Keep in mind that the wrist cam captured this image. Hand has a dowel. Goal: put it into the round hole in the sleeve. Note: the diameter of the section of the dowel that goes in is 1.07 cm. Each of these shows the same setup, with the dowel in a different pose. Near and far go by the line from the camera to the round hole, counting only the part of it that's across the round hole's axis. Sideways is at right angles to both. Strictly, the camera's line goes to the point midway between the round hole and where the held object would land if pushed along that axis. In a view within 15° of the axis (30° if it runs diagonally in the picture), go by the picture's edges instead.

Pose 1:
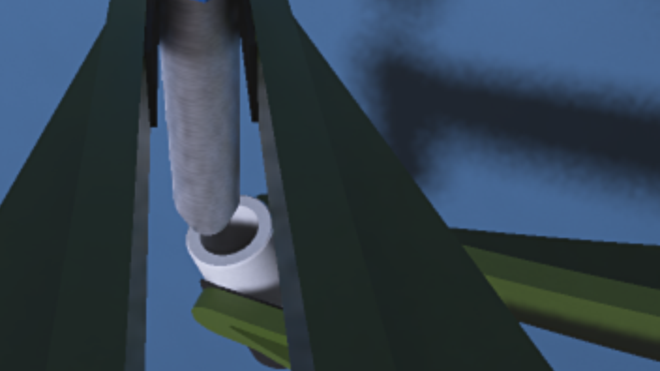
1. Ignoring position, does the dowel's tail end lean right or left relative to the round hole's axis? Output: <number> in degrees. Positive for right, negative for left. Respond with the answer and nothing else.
13
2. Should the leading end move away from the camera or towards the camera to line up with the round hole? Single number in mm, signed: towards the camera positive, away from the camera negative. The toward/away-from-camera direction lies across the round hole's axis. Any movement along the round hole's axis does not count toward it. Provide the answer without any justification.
-5.5
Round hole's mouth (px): (229, 230)

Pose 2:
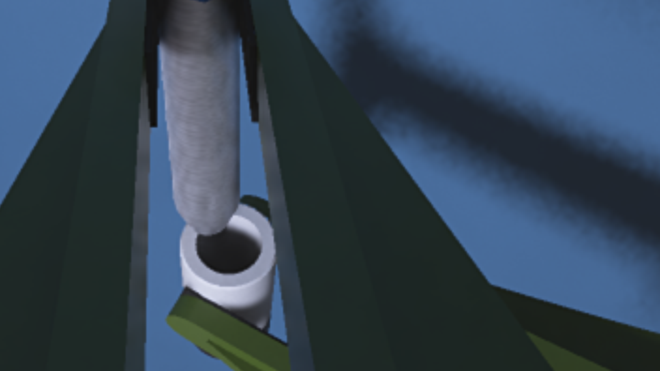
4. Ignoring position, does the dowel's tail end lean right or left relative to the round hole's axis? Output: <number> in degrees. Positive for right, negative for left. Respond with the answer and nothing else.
0
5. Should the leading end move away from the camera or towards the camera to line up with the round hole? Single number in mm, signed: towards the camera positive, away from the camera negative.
4.4
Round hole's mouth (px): (228, 244)

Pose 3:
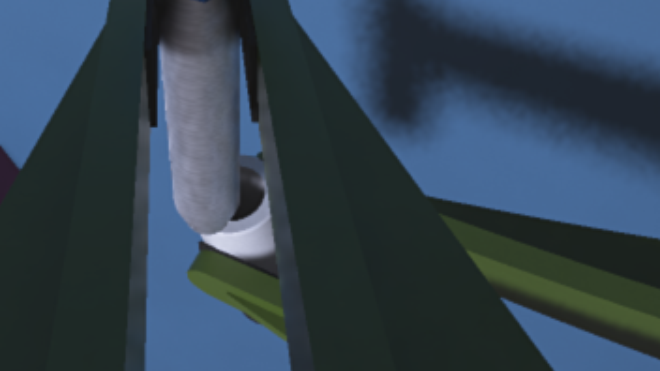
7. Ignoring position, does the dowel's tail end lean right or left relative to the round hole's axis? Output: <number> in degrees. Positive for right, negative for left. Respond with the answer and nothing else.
11
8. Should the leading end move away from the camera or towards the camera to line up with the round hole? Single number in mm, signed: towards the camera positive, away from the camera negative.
-3.4
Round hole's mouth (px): (233, 193)

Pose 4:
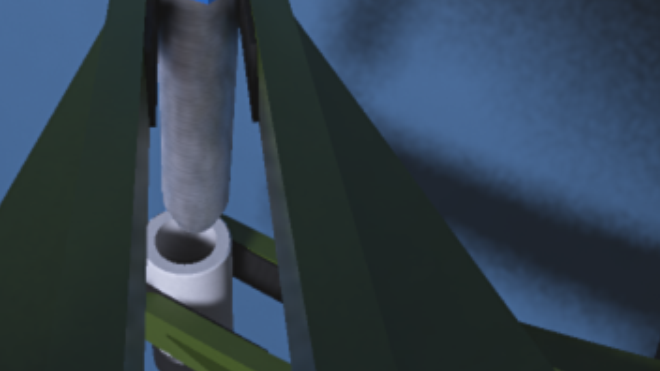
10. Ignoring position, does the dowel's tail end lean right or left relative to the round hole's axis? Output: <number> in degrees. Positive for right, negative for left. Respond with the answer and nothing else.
2
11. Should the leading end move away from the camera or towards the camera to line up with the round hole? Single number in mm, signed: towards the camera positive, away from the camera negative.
-4.5
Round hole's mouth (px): (185, 240)
